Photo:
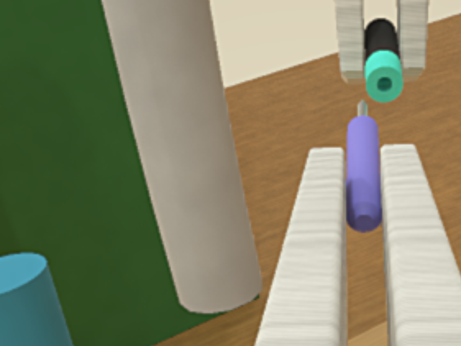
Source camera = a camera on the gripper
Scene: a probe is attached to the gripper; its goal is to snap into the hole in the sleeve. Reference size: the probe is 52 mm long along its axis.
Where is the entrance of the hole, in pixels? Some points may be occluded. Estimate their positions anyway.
[384, 84]

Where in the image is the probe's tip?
[362, 100]

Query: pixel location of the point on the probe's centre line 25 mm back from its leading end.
[363, 151]

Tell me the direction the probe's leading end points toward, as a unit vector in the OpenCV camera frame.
[0.04, -0.66, 0.75]

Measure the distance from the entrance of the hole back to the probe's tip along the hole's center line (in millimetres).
15.1

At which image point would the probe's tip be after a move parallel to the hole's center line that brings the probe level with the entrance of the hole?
[361, 74]

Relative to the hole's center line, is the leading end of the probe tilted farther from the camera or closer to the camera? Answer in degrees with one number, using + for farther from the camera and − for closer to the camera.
-1

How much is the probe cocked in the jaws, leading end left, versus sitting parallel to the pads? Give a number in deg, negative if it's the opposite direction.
0

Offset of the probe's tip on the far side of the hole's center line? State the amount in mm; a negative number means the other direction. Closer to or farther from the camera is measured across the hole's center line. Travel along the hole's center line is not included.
-3.0

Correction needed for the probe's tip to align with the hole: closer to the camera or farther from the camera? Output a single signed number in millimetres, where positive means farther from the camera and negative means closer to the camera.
+3.0

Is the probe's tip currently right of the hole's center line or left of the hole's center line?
Left

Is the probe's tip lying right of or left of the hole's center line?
Left
